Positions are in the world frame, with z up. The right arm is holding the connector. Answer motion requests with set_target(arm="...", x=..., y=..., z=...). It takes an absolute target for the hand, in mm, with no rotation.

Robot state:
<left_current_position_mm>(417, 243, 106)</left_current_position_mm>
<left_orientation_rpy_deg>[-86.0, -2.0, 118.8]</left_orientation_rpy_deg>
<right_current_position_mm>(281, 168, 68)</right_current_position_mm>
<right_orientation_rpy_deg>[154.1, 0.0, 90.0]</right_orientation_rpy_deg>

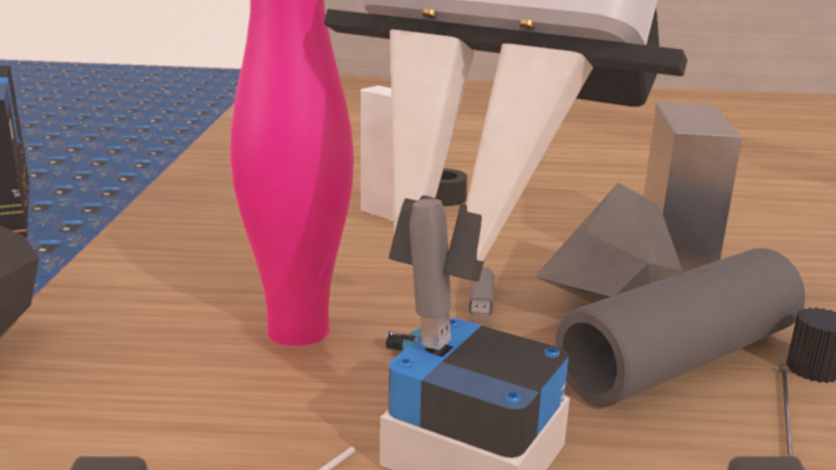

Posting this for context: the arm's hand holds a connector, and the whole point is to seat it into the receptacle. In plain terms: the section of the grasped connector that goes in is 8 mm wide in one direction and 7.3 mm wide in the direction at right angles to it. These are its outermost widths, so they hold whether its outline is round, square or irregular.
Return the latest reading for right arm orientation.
[154.1, 0.0, 90.0]

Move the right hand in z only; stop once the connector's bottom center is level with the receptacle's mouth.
set_target(arm="right", x=281, y=168, z=65)
